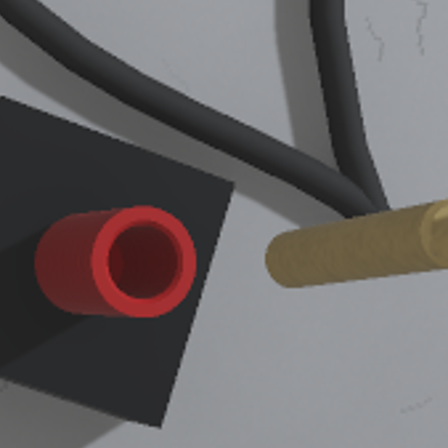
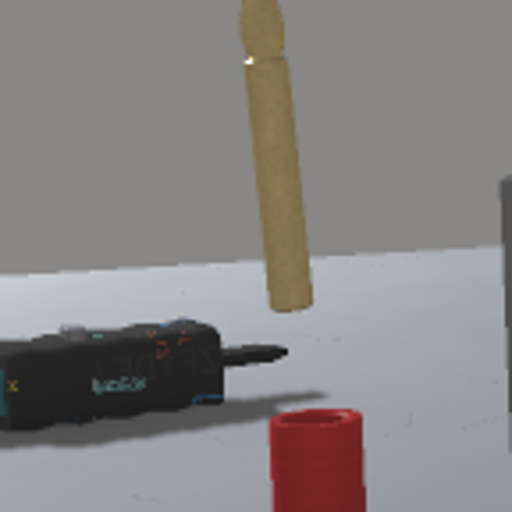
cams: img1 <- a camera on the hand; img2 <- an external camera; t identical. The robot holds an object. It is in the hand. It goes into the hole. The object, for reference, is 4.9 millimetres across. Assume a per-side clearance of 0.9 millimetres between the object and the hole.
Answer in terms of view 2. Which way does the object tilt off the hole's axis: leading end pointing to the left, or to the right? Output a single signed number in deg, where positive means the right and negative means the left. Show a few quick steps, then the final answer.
Leading end at [292, 309]
30 mm back along its center line: [263, 41]
If it were straight, that would be at [278, 39]
The difference has a component of 15.5 px to the left
At about 9.23 px/mm, that's 15.5 / 9.23 = 1.7 mm
Its rear end leans asin(1.7 / 30) = 3° that way, so its leading end points to the right
So: 3
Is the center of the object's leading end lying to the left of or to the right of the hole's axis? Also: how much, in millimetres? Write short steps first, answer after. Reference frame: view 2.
Leading end at [292, 309], hole at [315, 417]
Gap along the axis ≈ 10.6 mm
Pushed straight in, it lands at [296, 402]
Its miss has a component of 17.6 px to the left
Scale that way ≈ 9.26 px/mm
Offset = 17.6 / 9.26 = 1.9 mm
So: left, 1.9 mm
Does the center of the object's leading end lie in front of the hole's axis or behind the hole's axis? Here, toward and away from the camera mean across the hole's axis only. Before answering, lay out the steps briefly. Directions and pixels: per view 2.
View 2: leading end at [292, 309], hole at [315, 417]
View 1: leading end at [289, 260], hole at [144, 261]
Let g be the gap along the axis, d the offset away from view 2's camera, and s the offset to the right in view 2
s ≈ -1.9 mm
In view 2 it looks 12.1 mm out along the axis: 0.98 g + 0.19 d = 12.1
In view 1 it looks 12.4 mm out along the axis: 0.34 g + 0.92 d - 0.21 s = 12.4
Solving: g = 10.6 mm, d = 9.1 mm
So: behind
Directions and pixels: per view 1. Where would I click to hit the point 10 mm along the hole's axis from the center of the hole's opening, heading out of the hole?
[184, 260]
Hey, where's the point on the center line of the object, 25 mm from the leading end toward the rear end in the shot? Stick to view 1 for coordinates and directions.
[433, 236]
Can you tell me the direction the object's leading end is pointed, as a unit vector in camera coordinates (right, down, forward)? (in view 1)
[-0.28, 0.09, 0.96]
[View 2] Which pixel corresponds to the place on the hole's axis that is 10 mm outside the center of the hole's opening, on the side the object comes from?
[310, 325]
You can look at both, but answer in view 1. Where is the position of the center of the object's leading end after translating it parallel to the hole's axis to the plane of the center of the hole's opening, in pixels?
[241, 261]
